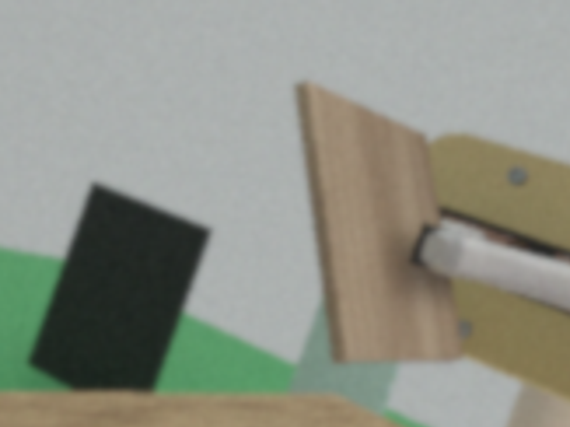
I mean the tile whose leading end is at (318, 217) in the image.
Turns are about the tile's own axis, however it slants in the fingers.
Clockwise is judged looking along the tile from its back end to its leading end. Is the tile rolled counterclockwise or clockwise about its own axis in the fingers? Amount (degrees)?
clockwise, 32°
